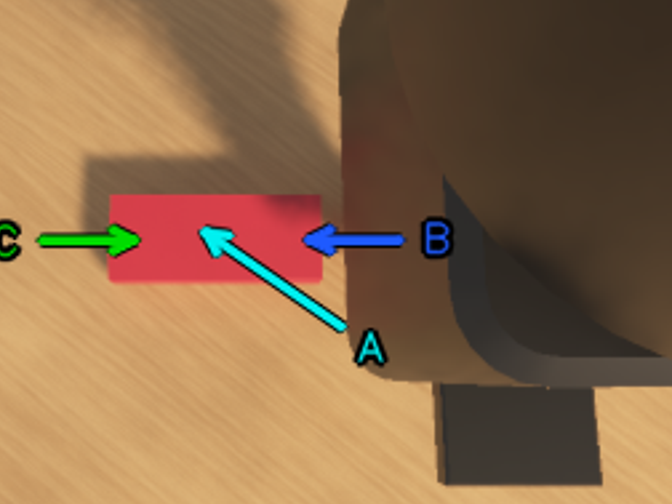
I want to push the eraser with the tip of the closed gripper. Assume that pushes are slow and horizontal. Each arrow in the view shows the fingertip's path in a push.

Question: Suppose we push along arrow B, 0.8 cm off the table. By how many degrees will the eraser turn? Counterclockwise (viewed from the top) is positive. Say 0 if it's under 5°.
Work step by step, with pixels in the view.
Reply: The push goes from [399, 239] to [309, 239].
In the view, it goes mostly left.
The center of mass is at [216, 240].
The push's line passes through the center of mass.
Pushing left, through the center of mass, slides it with almost no turn.
Answer: 0
